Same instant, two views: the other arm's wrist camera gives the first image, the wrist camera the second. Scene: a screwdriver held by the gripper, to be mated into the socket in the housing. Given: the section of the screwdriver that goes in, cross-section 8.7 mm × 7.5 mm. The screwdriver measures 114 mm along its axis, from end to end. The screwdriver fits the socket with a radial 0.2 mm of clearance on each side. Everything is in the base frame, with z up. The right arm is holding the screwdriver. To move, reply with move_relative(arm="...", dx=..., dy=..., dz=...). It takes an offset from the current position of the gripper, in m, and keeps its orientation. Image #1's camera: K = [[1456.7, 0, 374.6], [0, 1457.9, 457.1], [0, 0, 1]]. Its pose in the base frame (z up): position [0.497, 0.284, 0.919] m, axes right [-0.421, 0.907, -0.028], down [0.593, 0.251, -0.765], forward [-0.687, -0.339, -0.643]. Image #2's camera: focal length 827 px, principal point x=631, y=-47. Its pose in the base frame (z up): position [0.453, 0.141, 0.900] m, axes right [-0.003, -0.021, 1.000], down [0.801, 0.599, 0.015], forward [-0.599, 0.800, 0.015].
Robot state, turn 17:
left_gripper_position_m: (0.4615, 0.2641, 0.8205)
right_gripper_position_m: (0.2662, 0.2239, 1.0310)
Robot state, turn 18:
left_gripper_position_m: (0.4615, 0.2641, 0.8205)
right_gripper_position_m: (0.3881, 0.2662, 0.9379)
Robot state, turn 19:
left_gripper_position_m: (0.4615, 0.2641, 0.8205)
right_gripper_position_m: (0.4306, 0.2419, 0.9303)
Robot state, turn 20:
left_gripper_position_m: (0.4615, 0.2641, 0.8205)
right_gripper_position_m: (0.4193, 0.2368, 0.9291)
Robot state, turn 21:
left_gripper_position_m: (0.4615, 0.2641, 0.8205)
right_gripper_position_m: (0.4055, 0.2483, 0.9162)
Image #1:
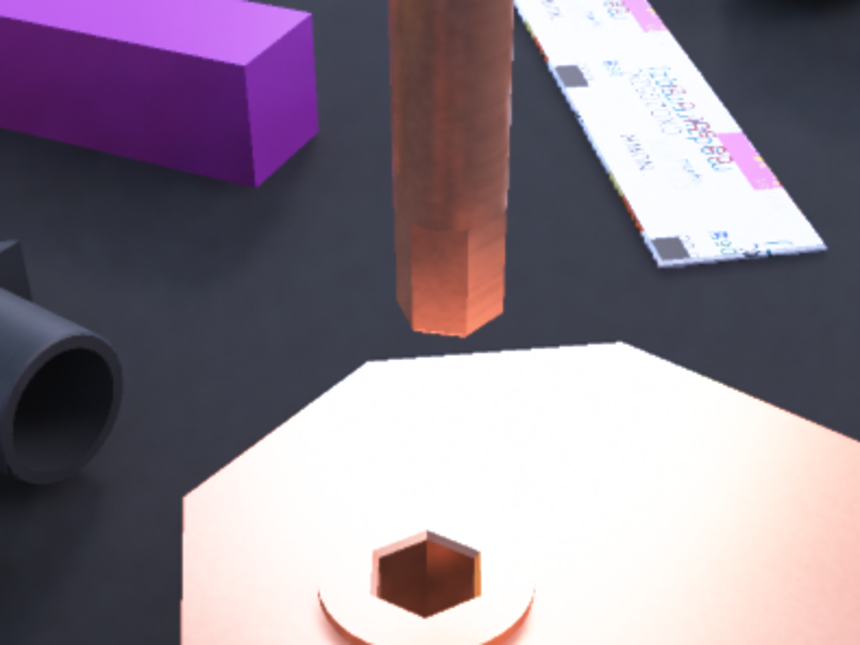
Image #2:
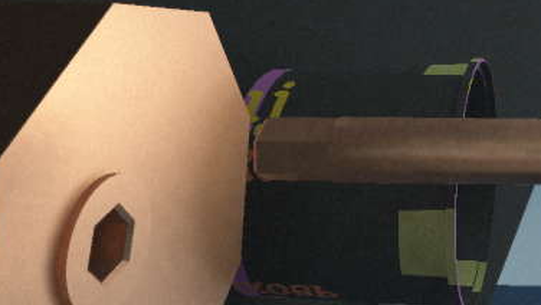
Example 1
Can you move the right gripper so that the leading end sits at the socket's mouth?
move_relative(arm="right", dx=0.0120, dy=0.0030, dz=-0.0173)
